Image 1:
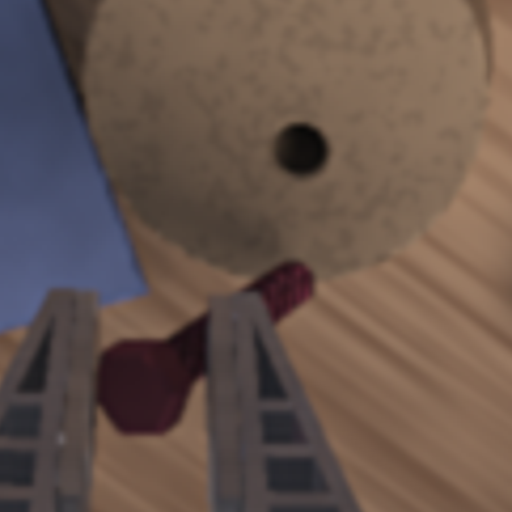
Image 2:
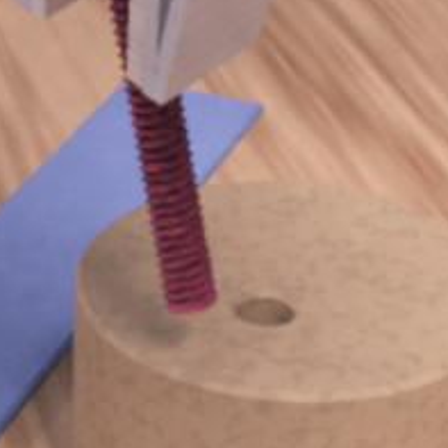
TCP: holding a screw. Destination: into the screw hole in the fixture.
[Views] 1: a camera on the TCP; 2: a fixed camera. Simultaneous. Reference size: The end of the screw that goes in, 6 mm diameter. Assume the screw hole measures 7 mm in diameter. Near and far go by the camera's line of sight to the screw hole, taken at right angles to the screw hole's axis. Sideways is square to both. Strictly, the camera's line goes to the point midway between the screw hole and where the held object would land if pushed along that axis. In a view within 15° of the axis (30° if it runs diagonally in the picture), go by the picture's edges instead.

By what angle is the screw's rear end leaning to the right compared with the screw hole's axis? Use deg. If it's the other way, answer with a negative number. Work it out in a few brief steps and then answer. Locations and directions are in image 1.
Tip at (295, 281)
30 mm back along its center line: (179, 361)
If it were straight, that would be at (253, 371)
The difference has a component of 70.3 px to the left
At about 9.39 px/mm, that's 70.3 / 9.39 = 7.5 mm
Its rear end leans asin(7.5 / 30) = 14° that way, so its tip points to the right
So: -14

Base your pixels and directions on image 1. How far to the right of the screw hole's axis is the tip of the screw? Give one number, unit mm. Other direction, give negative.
7.1

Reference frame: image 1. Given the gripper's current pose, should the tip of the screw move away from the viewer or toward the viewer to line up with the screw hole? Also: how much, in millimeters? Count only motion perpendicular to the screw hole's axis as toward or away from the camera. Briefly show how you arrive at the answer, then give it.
Image 1: tip at (295, 281), screw hole at (299, 150)
Image 2: tip at (192, 304), screw hole at (265, 307)
Let g be the gap along the axis, d the offset away from image 1's camera, and s the offset to the right in image 1
s ≈ 7.1 mm
In image 1 it looks 14.2 mm out along the axis: 0.28 g + 0.96 d - 0.06 s = 14.2
In image 2 it looks -0.2 mm out along the axis: 0.86 g - 0.25 d - 0.45 s = -0.2
Solving: g = 7.3 mm, d = 13.1 mm
So: toward, 13.1 mm

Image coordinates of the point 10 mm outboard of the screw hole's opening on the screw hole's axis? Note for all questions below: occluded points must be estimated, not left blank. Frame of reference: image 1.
(287, 170)

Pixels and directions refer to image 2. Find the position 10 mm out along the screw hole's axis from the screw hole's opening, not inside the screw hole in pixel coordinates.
(271, 232)

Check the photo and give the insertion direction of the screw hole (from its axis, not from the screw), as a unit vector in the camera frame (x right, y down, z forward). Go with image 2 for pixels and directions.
[-0.01, 0.80, 0.60]

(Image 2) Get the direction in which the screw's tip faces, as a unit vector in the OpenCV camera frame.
[0.19, 0.88, 0.43]

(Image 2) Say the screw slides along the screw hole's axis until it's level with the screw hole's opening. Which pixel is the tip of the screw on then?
(189, 360)

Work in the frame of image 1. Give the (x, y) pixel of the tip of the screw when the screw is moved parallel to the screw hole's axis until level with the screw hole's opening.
(303, 262)
